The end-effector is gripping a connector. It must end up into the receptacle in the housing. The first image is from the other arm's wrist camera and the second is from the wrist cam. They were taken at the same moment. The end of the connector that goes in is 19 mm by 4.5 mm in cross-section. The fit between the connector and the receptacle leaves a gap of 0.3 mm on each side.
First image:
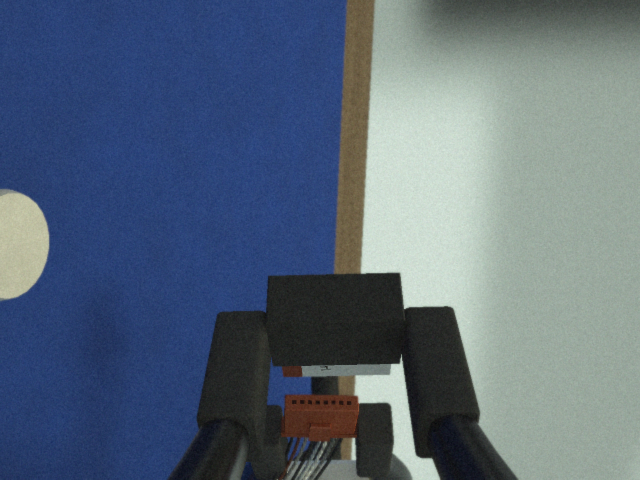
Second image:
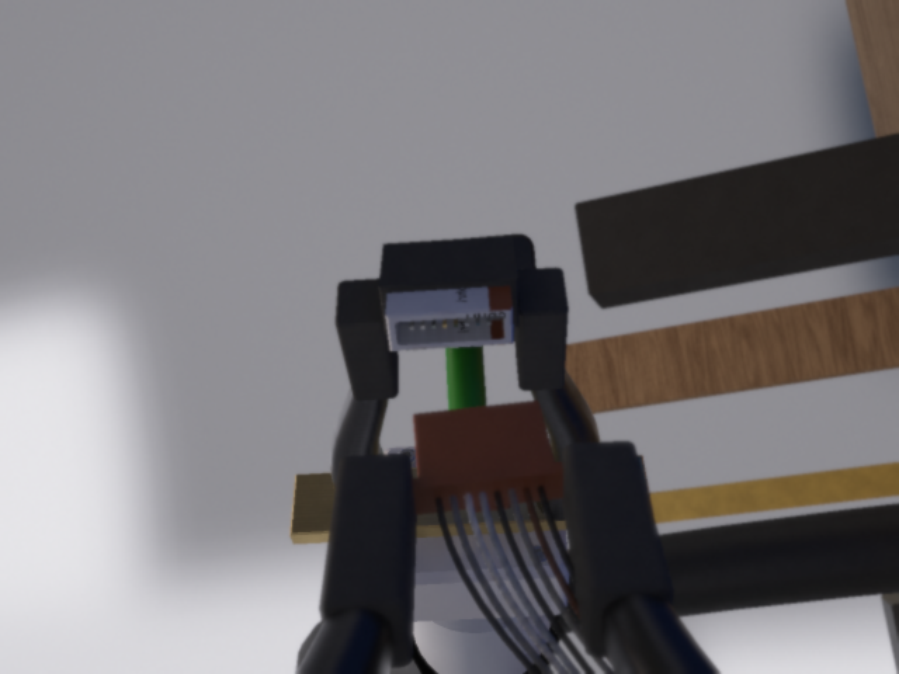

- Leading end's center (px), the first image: (321, 402)
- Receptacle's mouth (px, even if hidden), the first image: (336, 360)
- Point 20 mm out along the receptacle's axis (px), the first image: (337, 401)
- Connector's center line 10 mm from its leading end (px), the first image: (319, 419)
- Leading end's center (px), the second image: (476, 417)
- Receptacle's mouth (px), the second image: (450, 330)
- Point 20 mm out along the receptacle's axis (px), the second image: (451, 401)
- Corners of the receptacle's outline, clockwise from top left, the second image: (394, 322), (504, 315), (505, 339), (397, 345)
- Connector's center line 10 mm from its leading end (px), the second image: (484, 462)
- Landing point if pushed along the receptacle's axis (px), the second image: (471, 310)
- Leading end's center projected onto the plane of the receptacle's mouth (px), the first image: (317, 343)

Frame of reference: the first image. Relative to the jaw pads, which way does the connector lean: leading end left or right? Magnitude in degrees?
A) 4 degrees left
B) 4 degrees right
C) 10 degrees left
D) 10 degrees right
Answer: B

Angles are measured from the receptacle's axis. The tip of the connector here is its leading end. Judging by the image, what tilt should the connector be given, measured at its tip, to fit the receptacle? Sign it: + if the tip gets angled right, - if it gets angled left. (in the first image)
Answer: -4°

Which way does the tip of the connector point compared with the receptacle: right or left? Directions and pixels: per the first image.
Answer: Right

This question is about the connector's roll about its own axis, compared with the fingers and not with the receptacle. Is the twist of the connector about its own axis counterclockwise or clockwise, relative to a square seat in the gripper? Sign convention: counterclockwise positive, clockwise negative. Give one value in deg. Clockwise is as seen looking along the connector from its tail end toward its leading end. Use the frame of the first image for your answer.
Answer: 0

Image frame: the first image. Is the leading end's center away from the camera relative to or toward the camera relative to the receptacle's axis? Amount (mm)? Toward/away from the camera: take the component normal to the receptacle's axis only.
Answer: 4.2 mm away

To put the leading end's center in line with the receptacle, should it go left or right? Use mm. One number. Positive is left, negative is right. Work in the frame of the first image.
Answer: -3.9

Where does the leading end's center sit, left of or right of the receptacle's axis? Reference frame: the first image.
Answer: Left

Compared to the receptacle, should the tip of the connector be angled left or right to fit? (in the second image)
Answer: Right.

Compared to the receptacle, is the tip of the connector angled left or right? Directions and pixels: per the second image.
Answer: Left.
